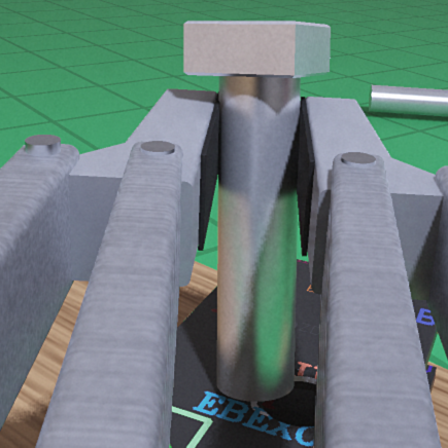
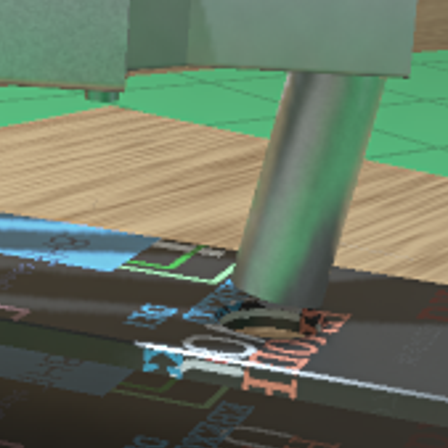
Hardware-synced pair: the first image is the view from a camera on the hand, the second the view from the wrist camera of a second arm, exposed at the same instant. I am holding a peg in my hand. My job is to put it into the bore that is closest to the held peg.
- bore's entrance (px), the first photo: (301,396)
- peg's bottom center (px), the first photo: (255,383)
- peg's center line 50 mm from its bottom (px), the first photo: (259,120)
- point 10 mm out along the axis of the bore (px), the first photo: (305,351)
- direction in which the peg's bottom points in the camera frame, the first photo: [-0.01, 0.99, 0.13]
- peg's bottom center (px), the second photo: (276,291)
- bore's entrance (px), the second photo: (271,319)
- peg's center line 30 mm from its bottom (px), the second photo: (329,105)
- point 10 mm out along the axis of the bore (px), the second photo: (276,254)
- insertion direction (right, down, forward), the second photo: [-0.08, 0.98, 0.20]
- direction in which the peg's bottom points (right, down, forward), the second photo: [-0.27, 0.95, 0.14]
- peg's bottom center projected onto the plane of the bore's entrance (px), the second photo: (275,301)
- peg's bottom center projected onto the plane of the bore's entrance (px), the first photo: (254,390)
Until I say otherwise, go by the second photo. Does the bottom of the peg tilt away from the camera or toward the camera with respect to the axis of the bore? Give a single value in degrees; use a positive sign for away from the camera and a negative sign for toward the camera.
-3
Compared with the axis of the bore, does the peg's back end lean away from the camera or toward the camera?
away
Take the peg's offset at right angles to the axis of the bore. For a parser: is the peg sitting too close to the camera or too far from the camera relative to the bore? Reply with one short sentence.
It is too far from the camera.
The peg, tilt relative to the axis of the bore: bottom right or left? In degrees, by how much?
left, 11°
